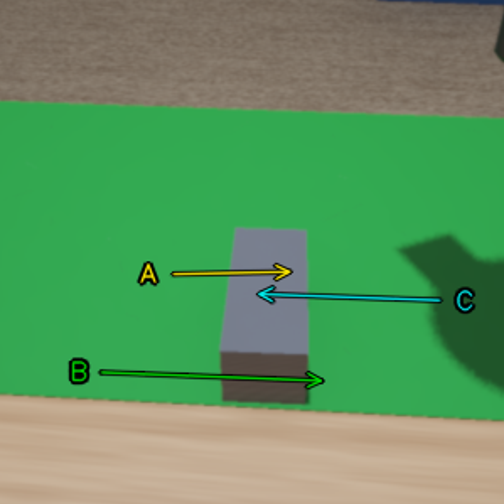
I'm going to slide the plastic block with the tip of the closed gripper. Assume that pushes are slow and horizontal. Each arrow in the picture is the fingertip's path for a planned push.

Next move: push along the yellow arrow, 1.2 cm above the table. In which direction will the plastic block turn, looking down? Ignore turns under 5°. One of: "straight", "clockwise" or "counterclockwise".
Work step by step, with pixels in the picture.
The push goes from (173, 274) to (289, 271).
In the picture, it goes mostly right.
The center of mass is at (267, 309).
The push's line passes above the center of mass.
Pushing right, above the center of mass, turns it clockwise.
Answer: clockwise
